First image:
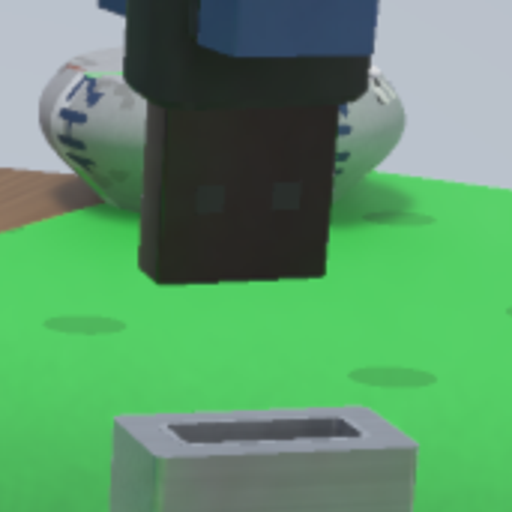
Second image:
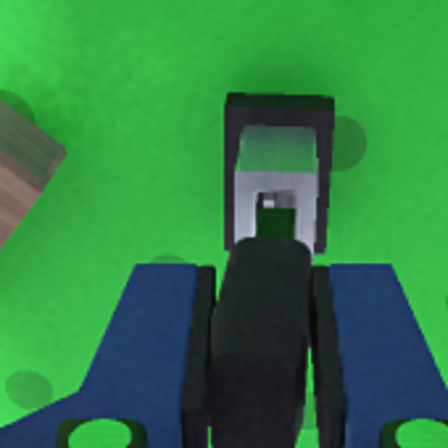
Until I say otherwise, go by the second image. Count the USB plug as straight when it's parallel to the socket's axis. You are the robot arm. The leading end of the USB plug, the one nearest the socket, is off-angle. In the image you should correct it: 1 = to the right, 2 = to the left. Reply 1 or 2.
2
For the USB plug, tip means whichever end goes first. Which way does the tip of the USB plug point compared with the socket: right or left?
Right
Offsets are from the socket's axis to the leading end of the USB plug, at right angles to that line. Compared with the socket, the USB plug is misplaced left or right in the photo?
Right
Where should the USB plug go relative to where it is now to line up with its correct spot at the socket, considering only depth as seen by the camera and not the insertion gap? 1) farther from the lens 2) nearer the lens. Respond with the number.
1
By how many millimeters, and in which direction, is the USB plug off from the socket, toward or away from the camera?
2.9 mm toward the camera
